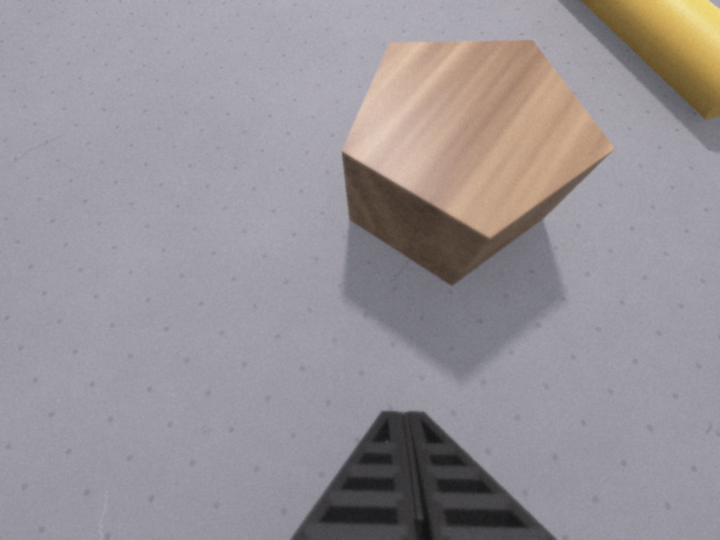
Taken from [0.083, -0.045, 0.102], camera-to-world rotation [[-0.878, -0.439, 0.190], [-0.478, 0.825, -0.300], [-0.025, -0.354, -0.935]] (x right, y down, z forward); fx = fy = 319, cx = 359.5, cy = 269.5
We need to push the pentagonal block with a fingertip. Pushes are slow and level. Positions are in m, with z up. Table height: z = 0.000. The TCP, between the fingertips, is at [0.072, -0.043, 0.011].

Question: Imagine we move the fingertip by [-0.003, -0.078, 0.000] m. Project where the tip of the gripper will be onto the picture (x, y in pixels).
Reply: [515, 197]

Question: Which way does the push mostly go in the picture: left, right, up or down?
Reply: up

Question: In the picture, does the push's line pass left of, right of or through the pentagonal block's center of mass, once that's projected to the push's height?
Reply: Right of it

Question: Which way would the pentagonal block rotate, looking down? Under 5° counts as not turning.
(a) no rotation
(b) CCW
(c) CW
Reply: b
